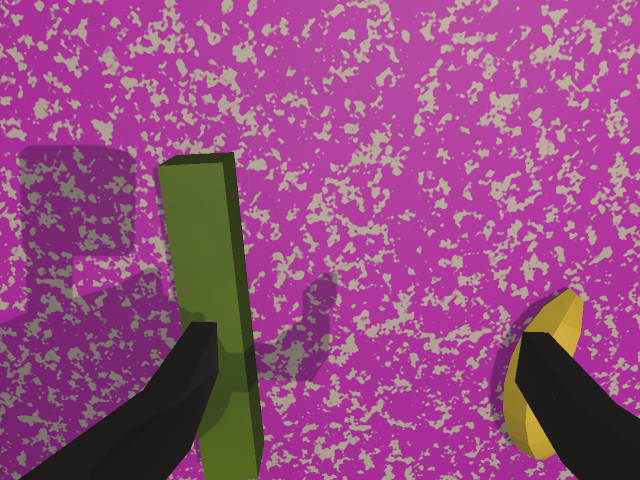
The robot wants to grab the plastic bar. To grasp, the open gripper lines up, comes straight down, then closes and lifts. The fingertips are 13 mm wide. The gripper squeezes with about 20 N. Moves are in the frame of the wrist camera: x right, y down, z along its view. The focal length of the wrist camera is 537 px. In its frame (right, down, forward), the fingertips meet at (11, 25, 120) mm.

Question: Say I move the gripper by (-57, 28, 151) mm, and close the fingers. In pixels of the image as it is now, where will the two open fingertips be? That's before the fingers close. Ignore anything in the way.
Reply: (162, 343) and (295, 347)

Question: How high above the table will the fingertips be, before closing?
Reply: 5 mm

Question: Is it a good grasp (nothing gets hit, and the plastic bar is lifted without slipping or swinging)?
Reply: Yes.
